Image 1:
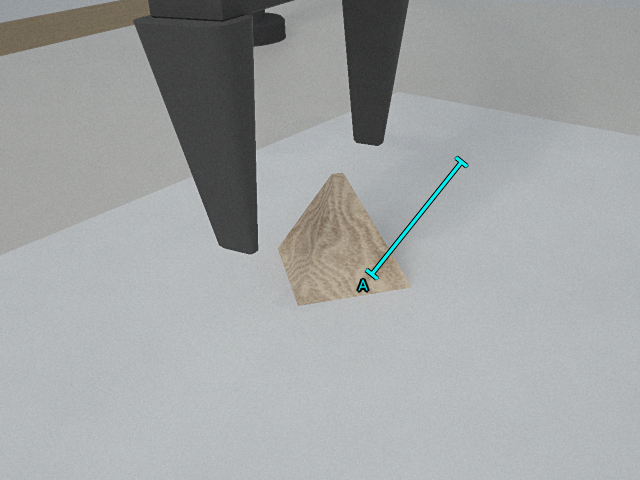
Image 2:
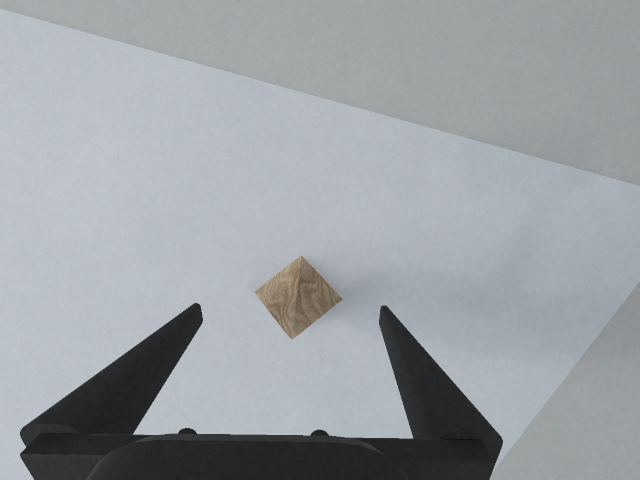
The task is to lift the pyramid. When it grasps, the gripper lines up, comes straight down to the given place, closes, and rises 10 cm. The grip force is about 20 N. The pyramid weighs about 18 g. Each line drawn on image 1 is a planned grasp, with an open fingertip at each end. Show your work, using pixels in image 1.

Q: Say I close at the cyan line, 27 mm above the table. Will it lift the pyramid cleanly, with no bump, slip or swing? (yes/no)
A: Open fingertips: (371, 274) and (461, 162)
Way in: clear.
Between the pads: nothing. They close 12 mm to the side of it.
Answer: no
